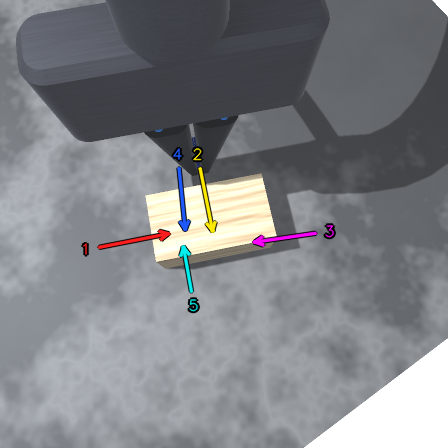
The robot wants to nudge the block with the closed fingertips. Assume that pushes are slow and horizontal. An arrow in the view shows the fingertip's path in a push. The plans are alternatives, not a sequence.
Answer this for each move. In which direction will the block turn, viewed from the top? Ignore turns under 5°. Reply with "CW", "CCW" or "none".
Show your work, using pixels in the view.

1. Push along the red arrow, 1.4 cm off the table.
Center of mass: (211, 223)
Path: (99, 247) to (168, 233)
The line of the push goes through the center of mass.
That leaves almost no lever to turn it.
Answer: none

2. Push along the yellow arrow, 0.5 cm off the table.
Center of mass: (211, 223)
Path: (200, 168) to (212, 230)
The line of the push goes through the center of mass.
That leaves almost no lever to turn it.
Answer: none
